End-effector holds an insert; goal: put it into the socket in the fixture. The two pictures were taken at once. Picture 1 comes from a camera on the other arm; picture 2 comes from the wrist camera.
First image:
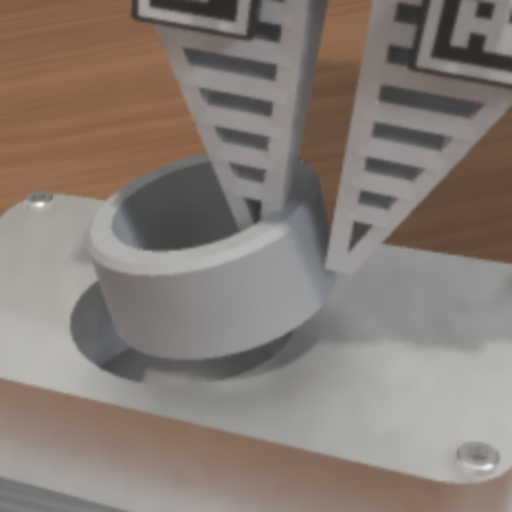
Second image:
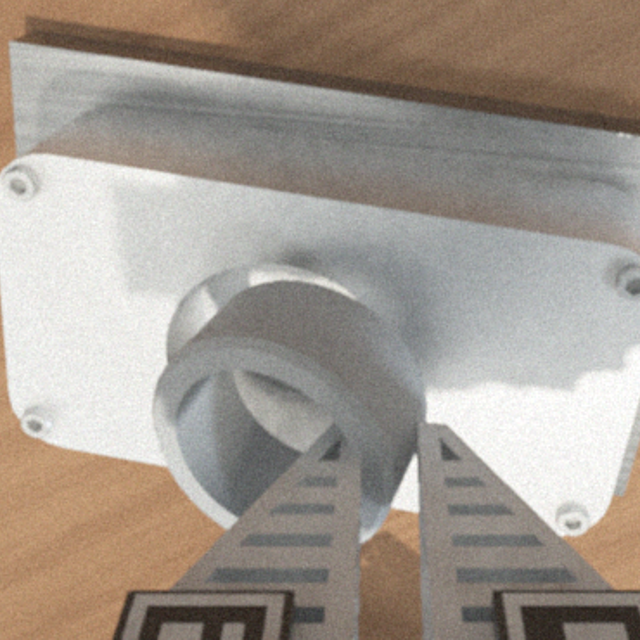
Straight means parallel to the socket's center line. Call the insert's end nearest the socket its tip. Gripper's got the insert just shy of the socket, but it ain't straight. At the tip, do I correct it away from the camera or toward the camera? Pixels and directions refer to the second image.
Away
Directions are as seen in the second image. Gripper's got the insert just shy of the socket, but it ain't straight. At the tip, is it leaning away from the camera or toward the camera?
Toward
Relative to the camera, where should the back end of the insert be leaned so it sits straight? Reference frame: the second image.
Toward the camera
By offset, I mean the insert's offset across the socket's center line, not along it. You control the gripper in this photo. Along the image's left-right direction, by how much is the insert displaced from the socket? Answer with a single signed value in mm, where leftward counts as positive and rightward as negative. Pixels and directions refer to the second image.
-6.5 mm
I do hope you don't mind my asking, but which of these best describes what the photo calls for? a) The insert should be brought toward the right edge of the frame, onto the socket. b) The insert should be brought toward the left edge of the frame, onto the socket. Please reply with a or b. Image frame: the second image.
b
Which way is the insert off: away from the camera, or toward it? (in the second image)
toward
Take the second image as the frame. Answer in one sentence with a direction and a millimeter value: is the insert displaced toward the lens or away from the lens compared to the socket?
It is displaced 3.3 mm toward the lens.
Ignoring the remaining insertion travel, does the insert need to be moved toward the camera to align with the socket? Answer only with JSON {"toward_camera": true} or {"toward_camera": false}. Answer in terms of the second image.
{"toward_camera": false}
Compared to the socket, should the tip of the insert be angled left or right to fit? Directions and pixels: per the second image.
Left.
